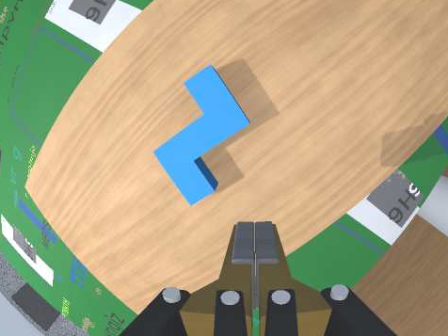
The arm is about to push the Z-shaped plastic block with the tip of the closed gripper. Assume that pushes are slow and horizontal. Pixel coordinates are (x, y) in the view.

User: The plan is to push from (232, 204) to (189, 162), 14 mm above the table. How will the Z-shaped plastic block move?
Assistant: It slides, and turns clockwise by about 25° (seen from above).
